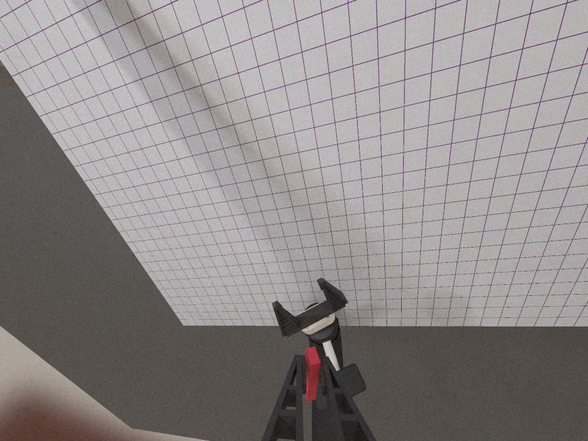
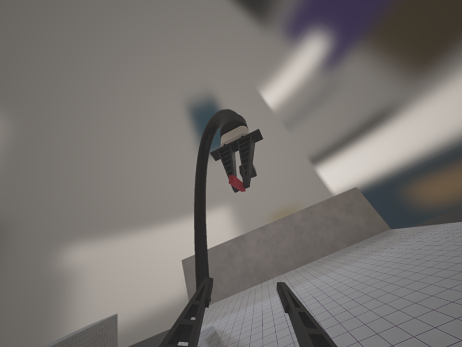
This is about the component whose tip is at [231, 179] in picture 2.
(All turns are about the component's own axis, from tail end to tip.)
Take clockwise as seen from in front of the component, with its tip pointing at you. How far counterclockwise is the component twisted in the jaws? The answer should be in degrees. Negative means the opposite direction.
-17
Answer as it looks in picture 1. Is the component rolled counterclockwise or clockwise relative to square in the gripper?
Counterclockwise
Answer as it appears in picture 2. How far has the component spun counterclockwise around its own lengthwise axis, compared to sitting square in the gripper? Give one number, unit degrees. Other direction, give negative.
-17
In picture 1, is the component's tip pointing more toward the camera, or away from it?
Away
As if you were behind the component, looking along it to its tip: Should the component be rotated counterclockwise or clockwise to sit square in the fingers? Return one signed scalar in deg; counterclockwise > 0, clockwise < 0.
-17
